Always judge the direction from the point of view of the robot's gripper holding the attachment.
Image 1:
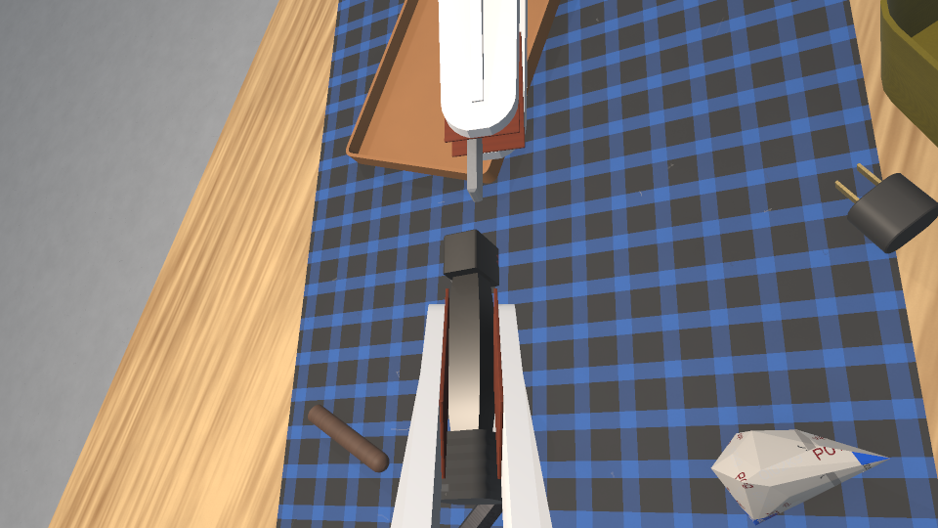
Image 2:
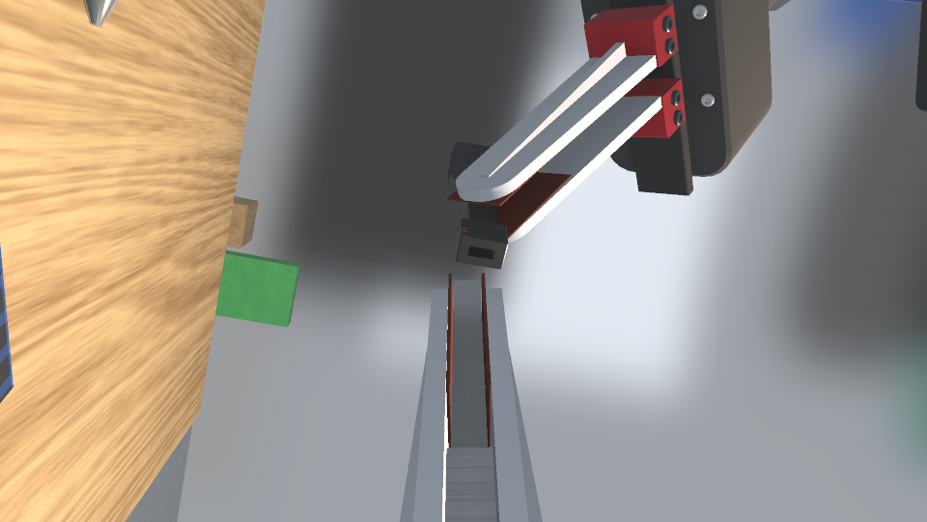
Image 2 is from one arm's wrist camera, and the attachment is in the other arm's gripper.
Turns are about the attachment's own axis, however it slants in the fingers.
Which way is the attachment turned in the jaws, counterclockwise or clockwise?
counterclockwise
